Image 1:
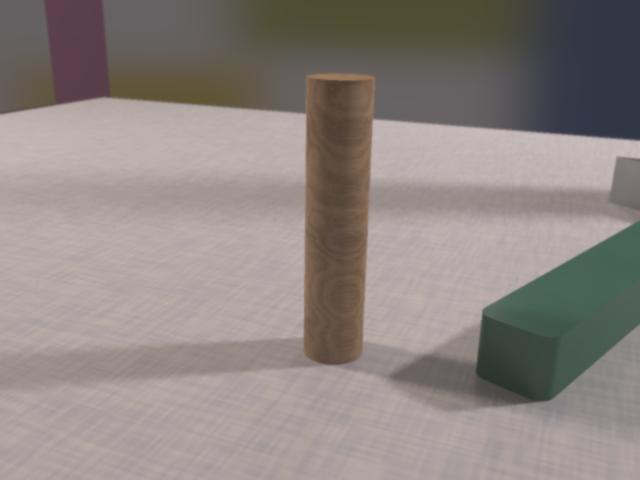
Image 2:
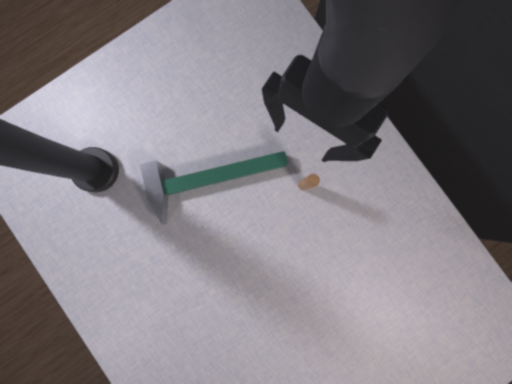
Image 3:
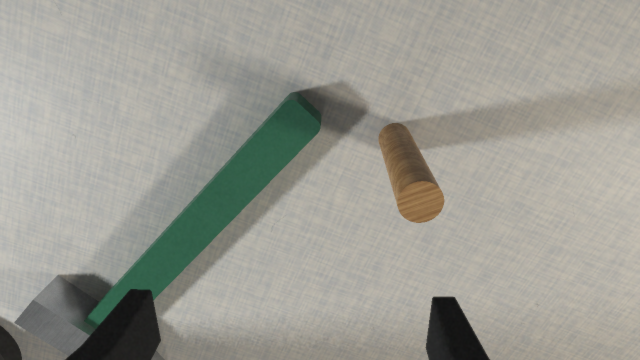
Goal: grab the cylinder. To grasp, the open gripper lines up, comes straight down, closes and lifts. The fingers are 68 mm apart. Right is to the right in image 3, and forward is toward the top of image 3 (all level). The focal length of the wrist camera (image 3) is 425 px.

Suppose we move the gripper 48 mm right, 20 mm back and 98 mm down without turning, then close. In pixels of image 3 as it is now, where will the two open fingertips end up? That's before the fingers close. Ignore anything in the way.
[341, 210] and [485, 212]

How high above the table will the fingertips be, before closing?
102 mm

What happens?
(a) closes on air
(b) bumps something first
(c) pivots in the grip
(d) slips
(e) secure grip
a
